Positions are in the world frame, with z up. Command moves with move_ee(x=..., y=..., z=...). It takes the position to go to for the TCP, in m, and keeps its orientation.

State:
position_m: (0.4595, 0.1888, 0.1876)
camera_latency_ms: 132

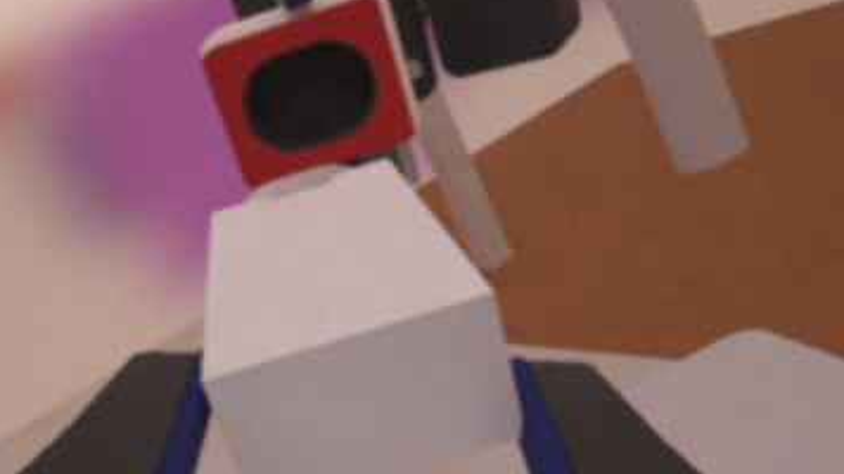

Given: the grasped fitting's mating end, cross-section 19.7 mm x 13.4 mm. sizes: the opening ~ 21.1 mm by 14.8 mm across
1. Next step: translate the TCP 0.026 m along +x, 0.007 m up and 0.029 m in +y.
move_ee(x=0.4855, y=0.2178, z=0.1946)
